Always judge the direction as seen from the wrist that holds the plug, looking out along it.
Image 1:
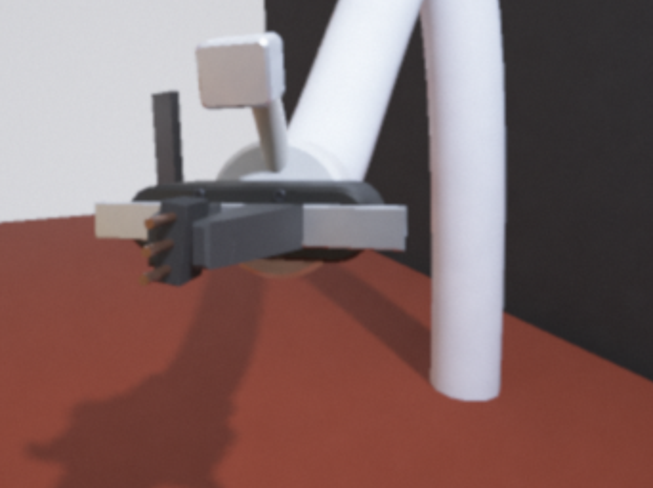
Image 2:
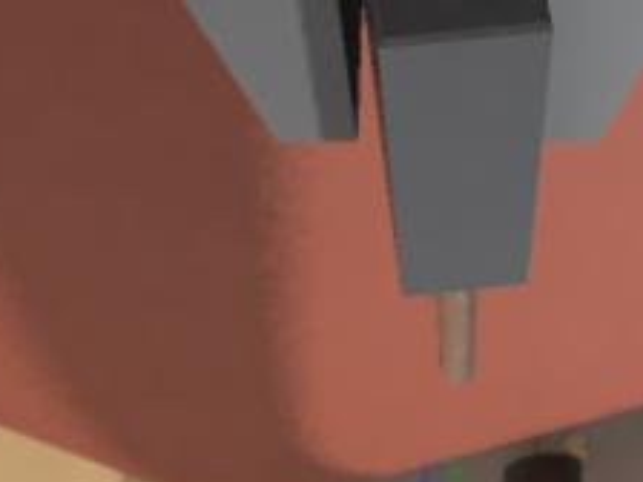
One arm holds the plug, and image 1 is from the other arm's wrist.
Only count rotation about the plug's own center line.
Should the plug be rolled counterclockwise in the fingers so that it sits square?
no

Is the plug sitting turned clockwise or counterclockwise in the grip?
counterclockwise
